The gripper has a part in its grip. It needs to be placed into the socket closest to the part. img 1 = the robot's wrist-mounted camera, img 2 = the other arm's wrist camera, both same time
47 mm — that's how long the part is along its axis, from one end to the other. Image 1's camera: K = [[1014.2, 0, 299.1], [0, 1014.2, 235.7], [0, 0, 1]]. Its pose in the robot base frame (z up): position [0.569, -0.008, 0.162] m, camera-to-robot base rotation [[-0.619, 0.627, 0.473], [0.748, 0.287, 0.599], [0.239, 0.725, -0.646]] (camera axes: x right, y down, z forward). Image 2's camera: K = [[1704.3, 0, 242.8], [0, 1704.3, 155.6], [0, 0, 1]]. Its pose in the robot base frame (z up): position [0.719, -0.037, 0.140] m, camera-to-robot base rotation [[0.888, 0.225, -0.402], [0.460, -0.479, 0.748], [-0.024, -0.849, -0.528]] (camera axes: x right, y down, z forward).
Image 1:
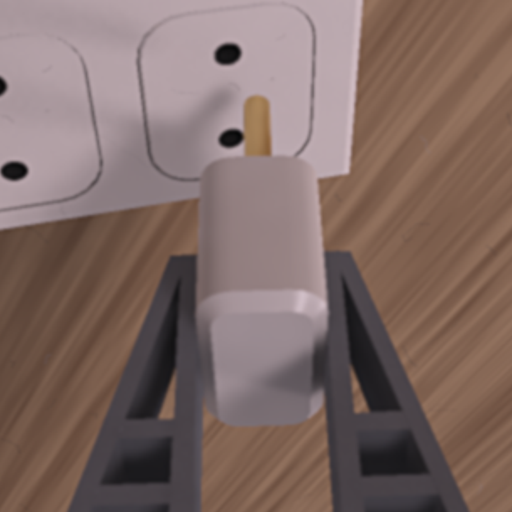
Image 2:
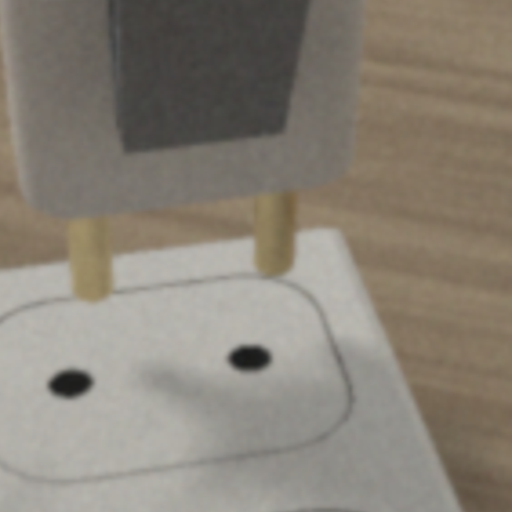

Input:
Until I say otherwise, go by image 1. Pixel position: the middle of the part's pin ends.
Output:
(257, 145)
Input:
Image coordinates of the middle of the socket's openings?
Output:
(229, 98)
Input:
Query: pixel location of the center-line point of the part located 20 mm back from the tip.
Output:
(260, 232)
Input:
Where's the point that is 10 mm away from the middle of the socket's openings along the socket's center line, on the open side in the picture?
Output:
(241, 135)
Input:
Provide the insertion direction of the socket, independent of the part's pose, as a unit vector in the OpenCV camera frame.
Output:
[-0.24, -0.72, 0.65]
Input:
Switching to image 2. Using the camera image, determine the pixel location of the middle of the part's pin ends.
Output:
(184, 277)
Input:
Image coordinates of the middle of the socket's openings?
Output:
(160, 370)
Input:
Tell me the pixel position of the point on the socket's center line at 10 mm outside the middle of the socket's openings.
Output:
(156, 294)
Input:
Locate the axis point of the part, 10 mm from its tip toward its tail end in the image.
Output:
(183, 208)
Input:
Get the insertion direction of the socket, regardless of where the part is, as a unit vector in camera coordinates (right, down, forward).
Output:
[0.02, 0.85, 0.53]
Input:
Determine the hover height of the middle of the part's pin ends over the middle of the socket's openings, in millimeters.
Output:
9
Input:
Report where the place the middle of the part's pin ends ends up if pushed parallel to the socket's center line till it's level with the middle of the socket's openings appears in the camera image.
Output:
(187, 349)
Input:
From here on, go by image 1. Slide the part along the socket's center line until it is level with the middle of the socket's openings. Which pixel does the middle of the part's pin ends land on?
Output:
(246, 110)
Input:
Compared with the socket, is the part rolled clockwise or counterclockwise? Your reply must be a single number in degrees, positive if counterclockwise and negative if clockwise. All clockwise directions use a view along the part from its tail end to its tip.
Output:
0
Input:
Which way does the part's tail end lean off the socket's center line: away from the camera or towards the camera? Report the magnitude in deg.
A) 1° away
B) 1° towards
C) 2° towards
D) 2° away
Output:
C
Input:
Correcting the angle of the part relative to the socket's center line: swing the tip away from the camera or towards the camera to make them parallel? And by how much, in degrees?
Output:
2° towards
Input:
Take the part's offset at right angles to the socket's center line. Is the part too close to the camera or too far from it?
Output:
Too far
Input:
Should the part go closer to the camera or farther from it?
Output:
Closer
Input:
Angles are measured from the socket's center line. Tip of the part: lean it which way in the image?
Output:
Left
